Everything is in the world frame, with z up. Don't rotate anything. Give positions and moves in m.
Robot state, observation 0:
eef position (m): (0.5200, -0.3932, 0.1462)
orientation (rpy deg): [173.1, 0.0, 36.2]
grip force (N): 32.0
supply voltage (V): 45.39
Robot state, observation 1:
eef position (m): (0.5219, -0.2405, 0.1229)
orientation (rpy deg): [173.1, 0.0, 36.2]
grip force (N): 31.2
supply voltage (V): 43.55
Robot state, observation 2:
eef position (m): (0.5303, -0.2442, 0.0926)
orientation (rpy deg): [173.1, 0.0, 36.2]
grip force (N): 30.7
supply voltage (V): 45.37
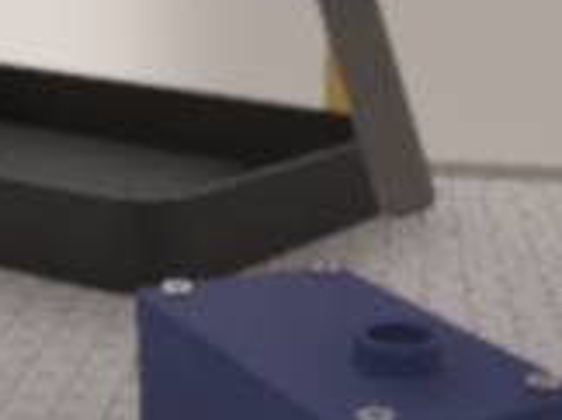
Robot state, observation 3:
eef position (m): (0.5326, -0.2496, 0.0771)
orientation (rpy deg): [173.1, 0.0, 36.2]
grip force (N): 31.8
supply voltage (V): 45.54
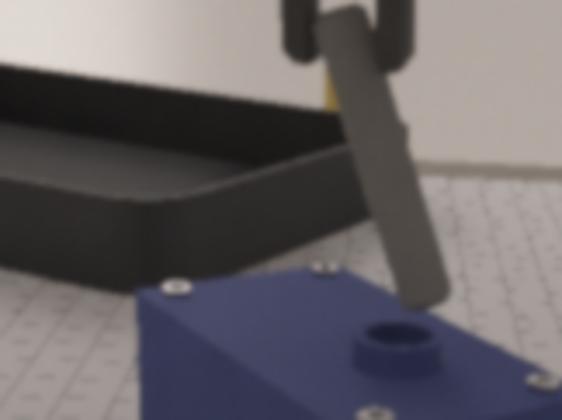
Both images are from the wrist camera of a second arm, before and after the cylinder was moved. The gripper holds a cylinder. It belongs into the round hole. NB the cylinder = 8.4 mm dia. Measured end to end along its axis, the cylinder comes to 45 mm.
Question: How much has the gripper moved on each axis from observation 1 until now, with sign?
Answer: (0.0107, -0.0091, -0.0458)
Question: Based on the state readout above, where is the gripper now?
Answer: (0.5326, -0.2496, 0.0771)
